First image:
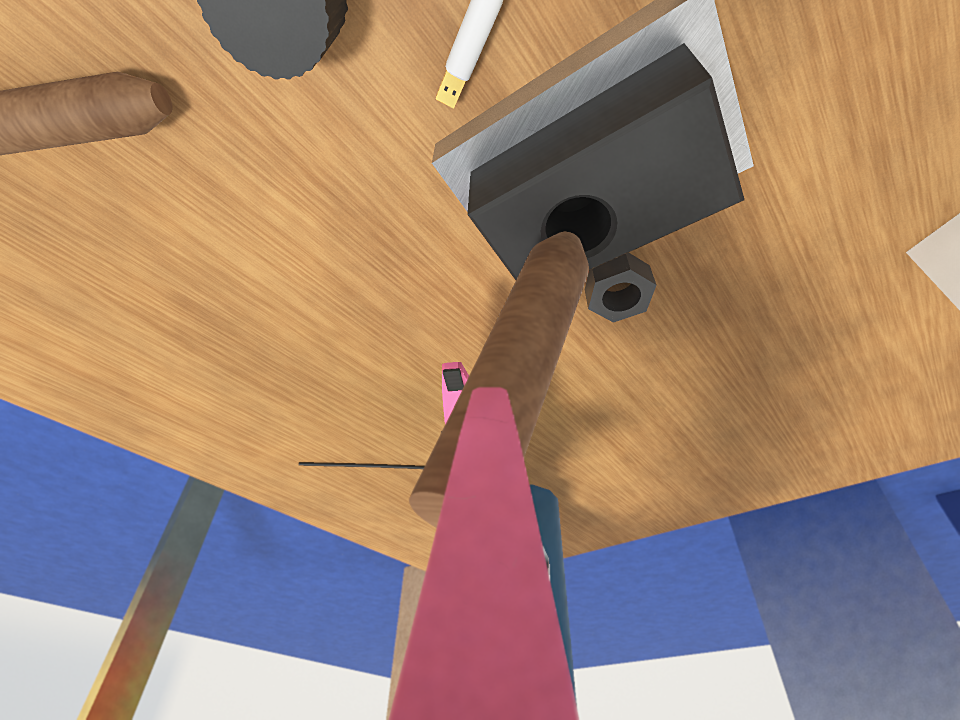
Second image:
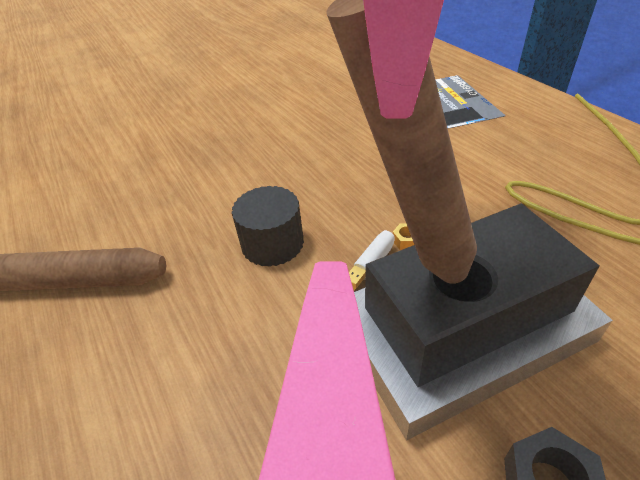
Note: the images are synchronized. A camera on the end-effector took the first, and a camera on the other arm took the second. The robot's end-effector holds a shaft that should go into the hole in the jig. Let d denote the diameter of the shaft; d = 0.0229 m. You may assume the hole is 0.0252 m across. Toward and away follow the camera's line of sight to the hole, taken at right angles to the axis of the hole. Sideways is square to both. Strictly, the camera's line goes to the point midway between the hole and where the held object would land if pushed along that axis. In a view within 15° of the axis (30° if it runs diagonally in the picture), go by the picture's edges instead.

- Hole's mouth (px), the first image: (578, 229)
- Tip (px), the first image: (566, 244)
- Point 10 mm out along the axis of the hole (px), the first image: (581, 244)
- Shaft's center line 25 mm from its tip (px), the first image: (549, 285)
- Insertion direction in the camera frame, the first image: [0.02, -0.74, 0.67]
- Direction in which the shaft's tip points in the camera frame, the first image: [0.35, -0.71, 0.61]
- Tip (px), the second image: (454, 272)
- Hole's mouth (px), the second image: (463, 275)
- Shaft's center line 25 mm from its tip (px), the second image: (441, 232)
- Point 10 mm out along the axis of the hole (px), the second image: (466, 259)
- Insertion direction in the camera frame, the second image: [0.07, 0.71, 0.70]
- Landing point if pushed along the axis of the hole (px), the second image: (452, 280)
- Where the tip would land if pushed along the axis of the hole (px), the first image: (565, 236)

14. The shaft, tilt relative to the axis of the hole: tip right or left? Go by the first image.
Right

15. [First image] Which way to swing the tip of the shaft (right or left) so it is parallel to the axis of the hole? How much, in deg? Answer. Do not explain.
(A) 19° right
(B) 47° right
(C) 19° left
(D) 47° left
C

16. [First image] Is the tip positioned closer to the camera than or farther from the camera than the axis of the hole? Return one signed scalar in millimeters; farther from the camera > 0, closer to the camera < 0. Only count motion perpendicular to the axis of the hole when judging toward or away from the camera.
2

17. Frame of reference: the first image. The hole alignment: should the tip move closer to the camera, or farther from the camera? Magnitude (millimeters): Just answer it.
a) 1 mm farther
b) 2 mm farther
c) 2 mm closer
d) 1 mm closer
c
